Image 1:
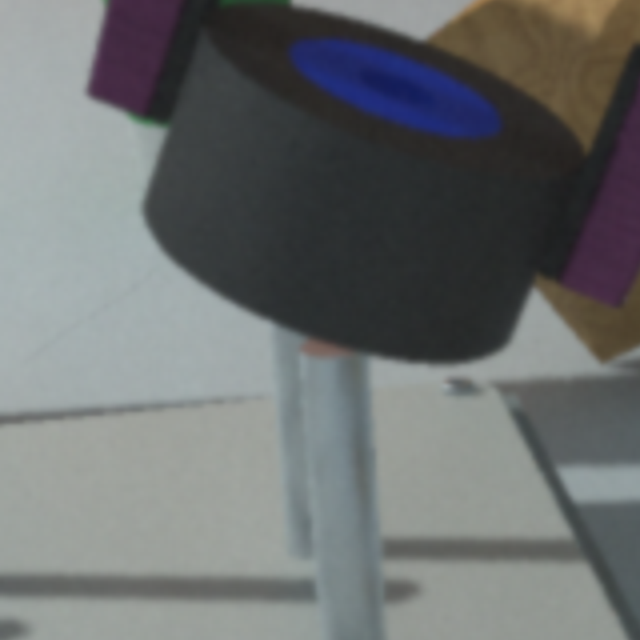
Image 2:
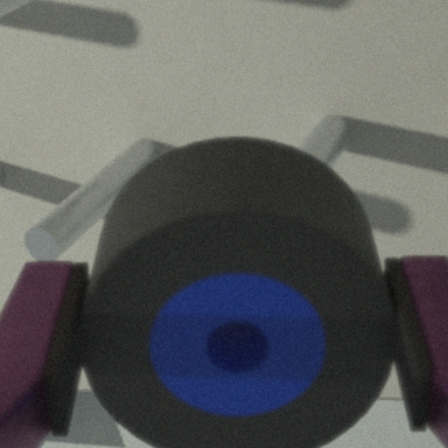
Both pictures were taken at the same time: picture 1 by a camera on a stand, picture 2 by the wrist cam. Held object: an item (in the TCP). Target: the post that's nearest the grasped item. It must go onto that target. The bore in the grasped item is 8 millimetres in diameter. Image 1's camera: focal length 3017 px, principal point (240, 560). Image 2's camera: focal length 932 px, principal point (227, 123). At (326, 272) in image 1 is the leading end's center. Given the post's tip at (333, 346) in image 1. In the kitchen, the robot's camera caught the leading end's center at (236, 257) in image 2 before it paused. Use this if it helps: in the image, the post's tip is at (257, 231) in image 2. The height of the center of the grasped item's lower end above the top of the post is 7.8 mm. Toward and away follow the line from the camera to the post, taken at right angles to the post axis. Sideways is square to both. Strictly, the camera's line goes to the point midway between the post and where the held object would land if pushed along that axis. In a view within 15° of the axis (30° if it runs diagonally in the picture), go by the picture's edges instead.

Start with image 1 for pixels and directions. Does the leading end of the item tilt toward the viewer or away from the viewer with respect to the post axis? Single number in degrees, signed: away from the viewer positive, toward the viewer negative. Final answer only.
5
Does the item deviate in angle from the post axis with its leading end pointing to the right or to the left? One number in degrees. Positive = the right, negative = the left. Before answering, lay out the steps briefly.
Leading end at (326, 272)
20 mm back along its center line: (394, 91)
If it were straight, that would be at (312, 76)
The difference has a component of 80.3 px to the right
At about 10.23 px/mm, that's 80.3 / 10.23 = 7.8 mm
Its back end leans asin(7.8 / 20) = 23° that way, so its leading end points to the left
Answer: -23
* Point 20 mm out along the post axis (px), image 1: (320, 153)
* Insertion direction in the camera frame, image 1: [0.08, 0.93, 0.37]
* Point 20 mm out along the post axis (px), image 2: (201, 304)
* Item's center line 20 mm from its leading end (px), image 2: (237, 345)
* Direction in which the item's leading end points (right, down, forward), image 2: [0.00, -0.42, 0.91]
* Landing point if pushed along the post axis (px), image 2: (256, 231)
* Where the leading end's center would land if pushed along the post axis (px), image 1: (331, 346)
